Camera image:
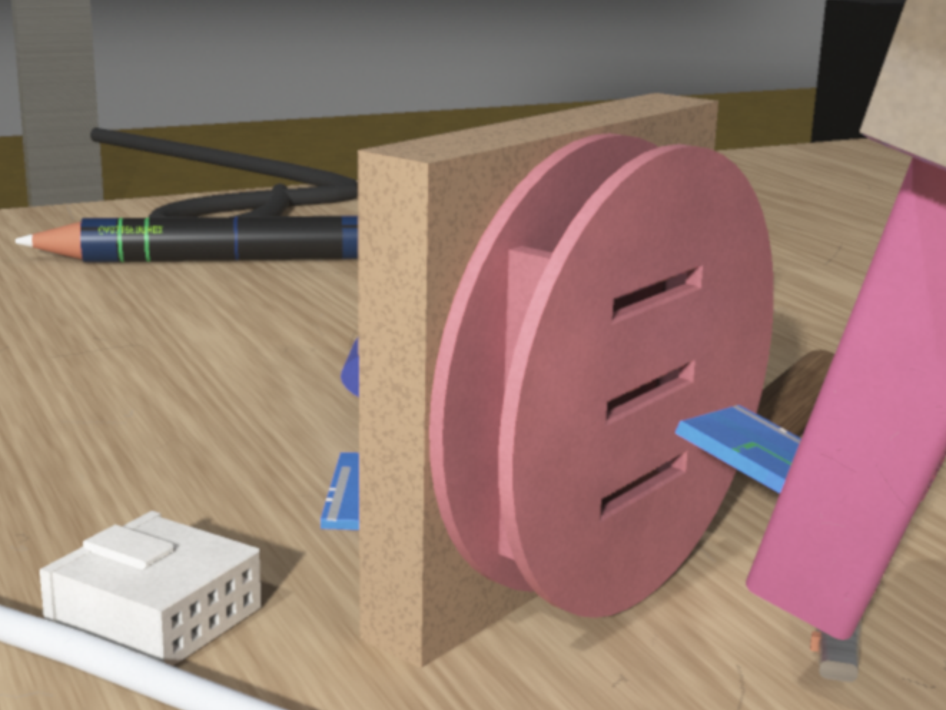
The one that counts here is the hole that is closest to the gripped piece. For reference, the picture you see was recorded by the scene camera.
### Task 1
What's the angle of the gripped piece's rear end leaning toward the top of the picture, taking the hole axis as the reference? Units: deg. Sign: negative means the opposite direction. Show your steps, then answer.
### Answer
Leading end at [707, 417]
10 mm back along its center line: [763, 449]
If it were straight, that would be at [765, 434]
The difference has a component of 14.8 px toward the bottom of the picture
At about 6.61 px/mm, that's 14.8 / 6.61 = 2.2 mm
Its rear end leans asin(2.2 / 10) = 13° that way, so its leading end points toward the top of the picture
Answer: -13
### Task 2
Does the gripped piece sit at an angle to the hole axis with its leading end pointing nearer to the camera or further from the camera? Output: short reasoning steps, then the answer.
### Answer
If it were straight, the gripped piece would be seen about 64° from end-on
It's seen about 74° from end-on
Its rear end leans 74 - 64 = 10° further from the camera, so its leading end points nearer to the camera
Answer: nearer
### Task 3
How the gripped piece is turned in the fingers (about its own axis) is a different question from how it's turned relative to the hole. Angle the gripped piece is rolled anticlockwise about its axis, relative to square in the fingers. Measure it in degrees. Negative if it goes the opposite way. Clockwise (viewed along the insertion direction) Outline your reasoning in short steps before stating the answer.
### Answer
Across its leading end, its midline runs from [704, 423] to [710, 411]
Square in the fingers, that would run from [706, 422] to [708, 412]
So it's rolled about 29° clockwise
Answer: -29
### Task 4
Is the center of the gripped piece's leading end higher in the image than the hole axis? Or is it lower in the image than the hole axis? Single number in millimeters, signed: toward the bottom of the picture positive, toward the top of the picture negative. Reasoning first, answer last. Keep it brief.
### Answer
Leading end at [707, 417], hole at [652, 391]
Gap along the axis ≈ 10.0 mm
Pushed straight in, it lands at [652, 401]
Its miss has a component of 9.9 px toward the bottom of the picture
Scale that way ≈ 6.29 px/mm
Offset = 9.9 / 6.29 = 1.6 mm
Answer: 1.6
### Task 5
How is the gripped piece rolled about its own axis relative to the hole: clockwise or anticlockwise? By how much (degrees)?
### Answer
13° clockwise
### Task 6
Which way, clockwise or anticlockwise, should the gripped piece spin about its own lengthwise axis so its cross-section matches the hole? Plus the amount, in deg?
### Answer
13° anticlockwise
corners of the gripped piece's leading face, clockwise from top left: [680, 420], [737, 404], [732, 415], [674, 432]
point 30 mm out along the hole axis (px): [827, 440]
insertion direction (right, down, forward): [-0.77, -0.23, 0.59]
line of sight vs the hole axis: 61°
